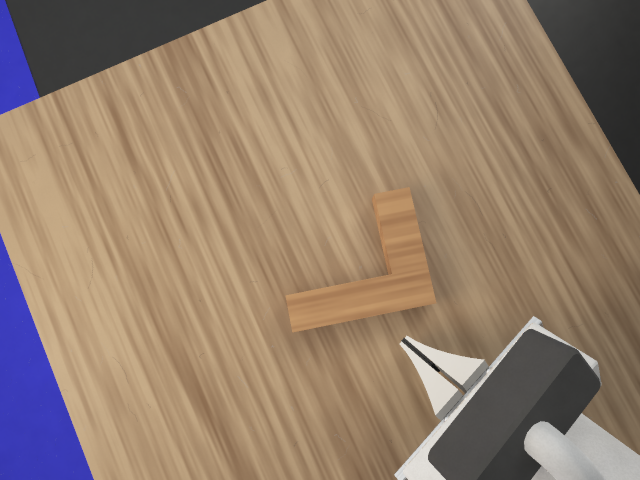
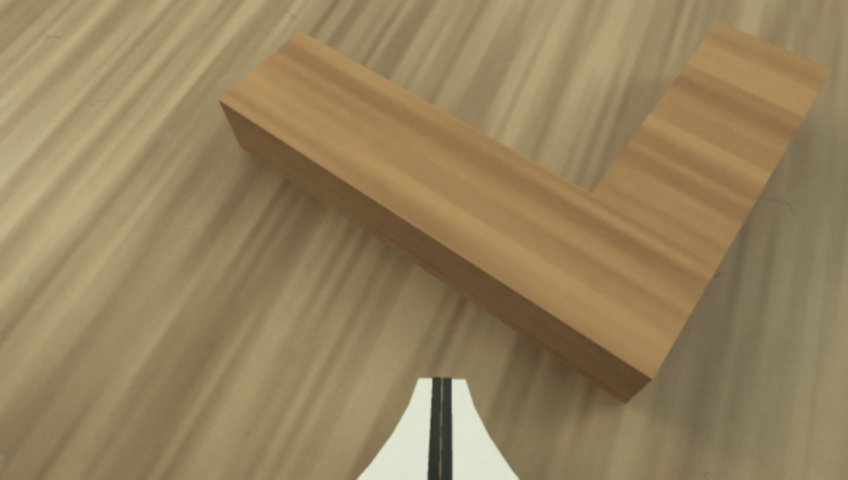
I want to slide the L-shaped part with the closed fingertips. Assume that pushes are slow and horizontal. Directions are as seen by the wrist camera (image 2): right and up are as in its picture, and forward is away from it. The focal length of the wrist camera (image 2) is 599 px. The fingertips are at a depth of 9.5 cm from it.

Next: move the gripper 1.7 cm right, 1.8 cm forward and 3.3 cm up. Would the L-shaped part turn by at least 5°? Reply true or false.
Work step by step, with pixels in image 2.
The push goes from [441, 412] to [530, 210].
In image 2, it goes mostly up.
The center of mass is at [541, 180].
The push's line passes through the center of mass.
Pushing up, through the center of mass, slides it with almost no turn.
Answer: false
